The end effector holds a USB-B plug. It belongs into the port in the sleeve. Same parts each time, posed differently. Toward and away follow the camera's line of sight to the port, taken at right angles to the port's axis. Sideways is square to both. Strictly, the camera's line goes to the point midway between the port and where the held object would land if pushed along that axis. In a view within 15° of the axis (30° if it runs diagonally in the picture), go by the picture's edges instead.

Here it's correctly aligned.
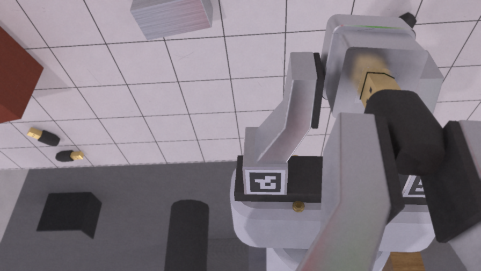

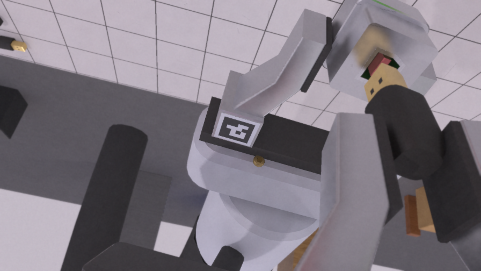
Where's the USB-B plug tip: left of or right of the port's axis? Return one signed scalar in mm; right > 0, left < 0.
-0.1
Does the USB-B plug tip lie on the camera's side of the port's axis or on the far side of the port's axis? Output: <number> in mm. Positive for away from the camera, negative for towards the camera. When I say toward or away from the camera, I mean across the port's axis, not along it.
-0.2
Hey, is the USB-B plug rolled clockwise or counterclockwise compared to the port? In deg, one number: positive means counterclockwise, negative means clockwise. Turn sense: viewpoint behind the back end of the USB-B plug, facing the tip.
0
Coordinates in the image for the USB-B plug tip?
(384, 79)
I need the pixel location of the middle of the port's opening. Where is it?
(381, 69)

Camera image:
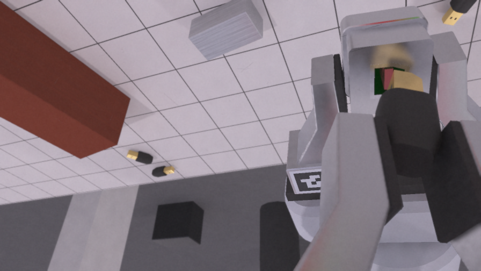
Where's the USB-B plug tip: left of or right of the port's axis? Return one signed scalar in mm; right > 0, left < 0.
3.1
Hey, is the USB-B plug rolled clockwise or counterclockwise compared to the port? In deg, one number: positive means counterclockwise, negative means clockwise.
-14
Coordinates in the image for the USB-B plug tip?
(403, 85)
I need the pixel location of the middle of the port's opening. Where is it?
(389, 80)

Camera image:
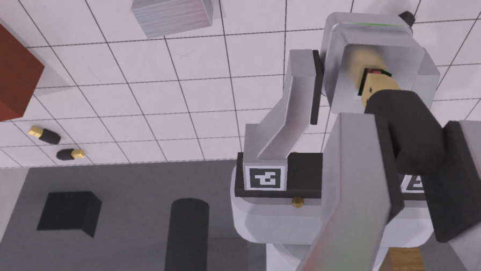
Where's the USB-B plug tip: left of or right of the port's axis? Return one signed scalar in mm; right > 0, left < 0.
0.0
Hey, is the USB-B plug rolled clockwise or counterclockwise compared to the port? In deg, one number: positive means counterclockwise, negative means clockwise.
0
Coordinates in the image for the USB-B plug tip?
(377, 87)
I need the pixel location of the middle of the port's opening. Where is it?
(374, 83)

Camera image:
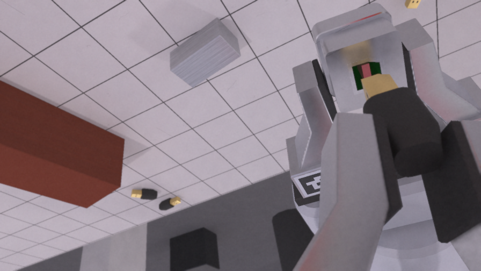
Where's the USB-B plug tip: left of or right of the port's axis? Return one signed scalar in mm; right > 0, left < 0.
0.7
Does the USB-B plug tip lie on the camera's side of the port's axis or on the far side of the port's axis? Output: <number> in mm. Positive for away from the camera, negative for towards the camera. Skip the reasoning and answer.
-1.2
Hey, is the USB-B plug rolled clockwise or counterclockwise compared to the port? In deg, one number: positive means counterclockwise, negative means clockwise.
1
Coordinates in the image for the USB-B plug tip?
(377, 87)
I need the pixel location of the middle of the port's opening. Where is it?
(367, 74)

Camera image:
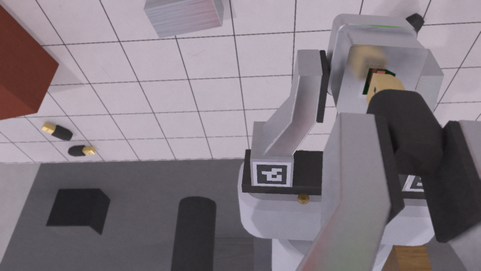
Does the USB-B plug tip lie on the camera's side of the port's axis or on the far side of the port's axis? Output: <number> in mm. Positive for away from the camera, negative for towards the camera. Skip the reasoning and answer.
-1.6
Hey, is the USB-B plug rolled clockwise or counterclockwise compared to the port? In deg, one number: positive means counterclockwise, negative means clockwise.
0
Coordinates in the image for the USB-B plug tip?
(382, 87)
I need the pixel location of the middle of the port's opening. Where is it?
(379, 82)

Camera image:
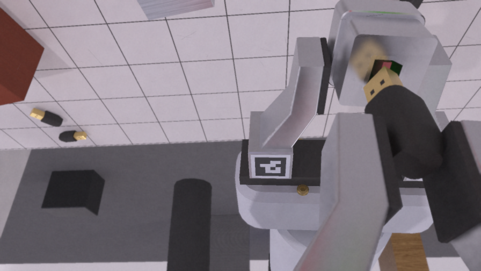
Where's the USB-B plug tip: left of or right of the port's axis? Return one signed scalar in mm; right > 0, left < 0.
-1.3
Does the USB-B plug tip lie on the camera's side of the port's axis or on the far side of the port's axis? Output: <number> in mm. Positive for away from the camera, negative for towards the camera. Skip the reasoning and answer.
1.0
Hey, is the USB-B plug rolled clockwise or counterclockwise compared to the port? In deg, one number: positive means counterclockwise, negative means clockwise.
-28
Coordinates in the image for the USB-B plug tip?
(383, 83)
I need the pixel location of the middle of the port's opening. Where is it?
(384, 74)
